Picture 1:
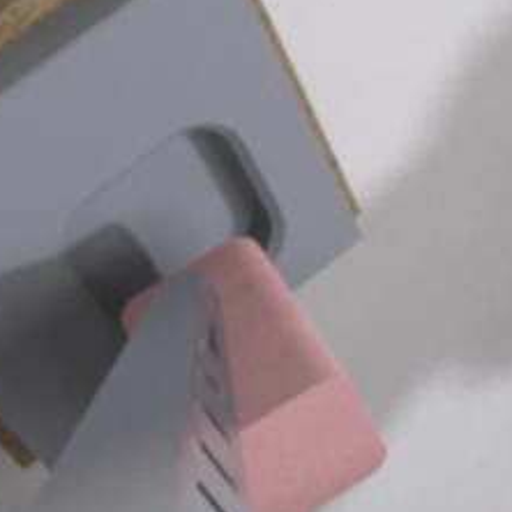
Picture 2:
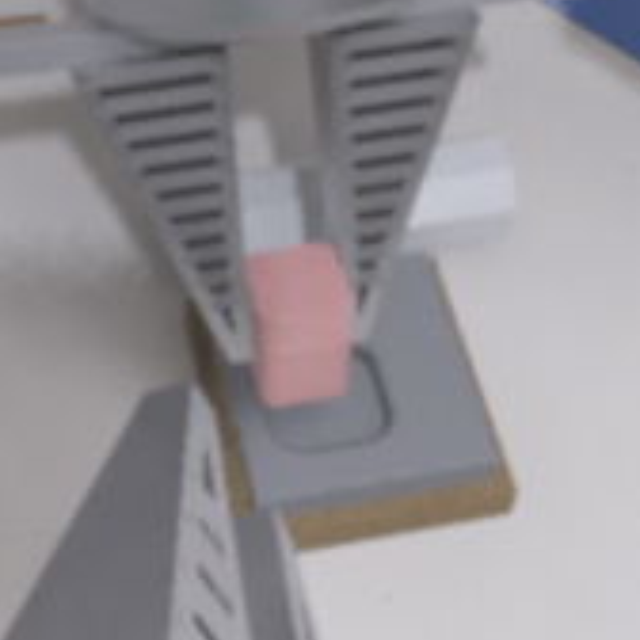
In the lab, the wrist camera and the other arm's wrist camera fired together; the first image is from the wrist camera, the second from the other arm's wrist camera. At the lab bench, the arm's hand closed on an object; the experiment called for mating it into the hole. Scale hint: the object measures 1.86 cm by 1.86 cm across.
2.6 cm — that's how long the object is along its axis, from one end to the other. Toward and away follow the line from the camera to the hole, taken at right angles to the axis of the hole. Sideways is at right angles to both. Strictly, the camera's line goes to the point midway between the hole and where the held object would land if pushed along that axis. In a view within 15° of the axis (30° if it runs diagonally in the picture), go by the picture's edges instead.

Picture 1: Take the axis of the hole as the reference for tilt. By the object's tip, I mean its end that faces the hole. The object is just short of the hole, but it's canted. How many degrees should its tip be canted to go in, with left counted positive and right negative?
+9°
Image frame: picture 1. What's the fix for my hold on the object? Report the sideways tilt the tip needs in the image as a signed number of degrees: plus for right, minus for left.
-9°
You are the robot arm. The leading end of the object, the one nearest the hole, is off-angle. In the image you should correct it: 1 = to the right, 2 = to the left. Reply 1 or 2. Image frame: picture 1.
2
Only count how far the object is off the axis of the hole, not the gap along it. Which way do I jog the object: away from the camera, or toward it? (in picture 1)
toward
